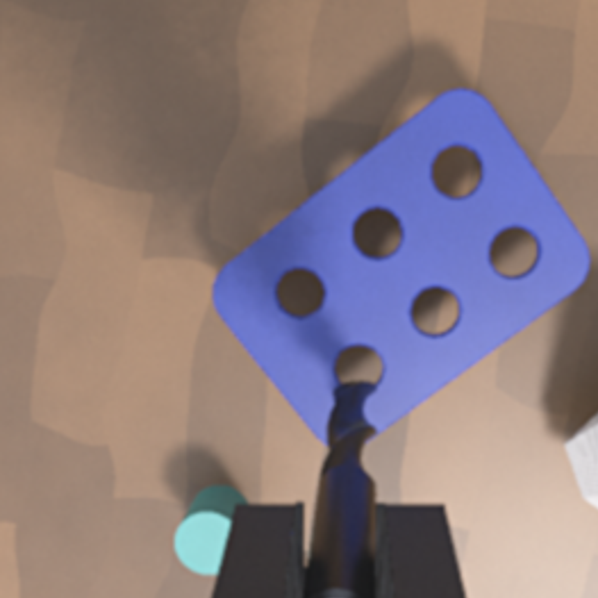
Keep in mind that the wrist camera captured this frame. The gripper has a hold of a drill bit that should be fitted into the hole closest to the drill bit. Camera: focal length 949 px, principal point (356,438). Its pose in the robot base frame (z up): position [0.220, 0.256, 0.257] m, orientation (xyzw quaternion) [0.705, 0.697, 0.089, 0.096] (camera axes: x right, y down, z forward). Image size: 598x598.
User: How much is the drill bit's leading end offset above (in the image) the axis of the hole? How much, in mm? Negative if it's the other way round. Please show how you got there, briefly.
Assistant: Leading end at (354,390), hole at (358,369)
Gap along the axis ≈ 1.9 mm
Pushed straight in, it lands at (354,388)
Its miss has a component of 19.8 px toward the bottom of the picture
Scale that way ≈ 3.96 px/mm
Offset = 19.8 / 3.96 = 5.0 mm
Answer: -5.0
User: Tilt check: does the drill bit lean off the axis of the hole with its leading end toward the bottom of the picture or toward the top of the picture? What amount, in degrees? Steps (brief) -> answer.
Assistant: Leading end at (354,390)
50 mm back along its center line: (348,474)
If it were straight, that would be at (351,444)
The difference has a component of 30.8 px toward the bottom of the picture
At about 4.88 px/mm, that's 30.8 / 4.88 = 6.3 mm
Its rear end leans asin(6.3 / 50) = 7° that way, so its leading end points toward the top of the picture
Answer: 7° up
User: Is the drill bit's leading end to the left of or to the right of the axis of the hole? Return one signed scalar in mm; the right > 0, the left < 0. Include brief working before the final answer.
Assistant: Leading end at (354,390), hole at (358,369)
Gap along the axis ≈ 1.9 mm
Pushed straight in, it lands at (354,388)
Its miss has a component of 3.8 px to the left
Scale that way ≈ 4.03 px/mm
Offset = 3.8 / 4.03 = 0.9 mm
Answer: -0.9
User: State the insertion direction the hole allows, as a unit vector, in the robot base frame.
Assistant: [0.00, 0.00, -1.00]
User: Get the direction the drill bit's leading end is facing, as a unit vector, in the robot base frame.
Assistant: [-0.13, 0.02, -0.99]
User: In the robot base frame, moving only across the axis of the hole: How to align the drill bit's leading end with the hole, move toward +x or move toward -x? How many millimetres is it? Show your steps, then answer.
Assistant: Move to the right ≈ 0.9 mm, along [0.01, 1.00, 0.00]
Move toward the bottom of the picture ≈ -5.0 mm, along [1.00, -0.01, 0.00]
x: 0.9 × 0.01 + -5.0 × 1.0 = -5.0 mm
Answer: 5.0 mm -x
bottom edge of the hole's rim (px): (358,392)
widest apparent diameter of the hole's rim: 48 px
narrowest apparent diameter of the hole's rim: 47 px
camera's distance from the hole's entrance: 23.5 cm
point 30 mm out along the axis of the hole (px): (357,395)
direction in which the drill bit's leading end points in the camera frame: [0.02, -0.38, 0.92]
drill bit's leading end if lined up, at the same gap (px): (358,370)
